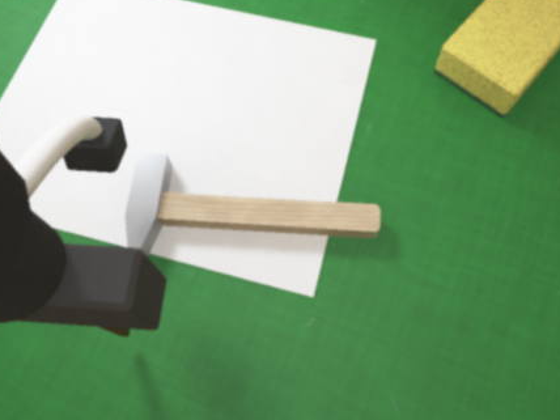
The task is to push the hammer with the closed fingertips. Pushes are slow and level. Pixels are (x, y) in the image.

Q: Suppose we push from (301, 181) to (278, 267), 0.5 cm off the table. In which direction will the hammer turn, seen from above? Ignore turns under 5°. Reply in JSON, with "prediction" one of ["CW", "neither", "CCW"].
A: {"prediction": "CW"}
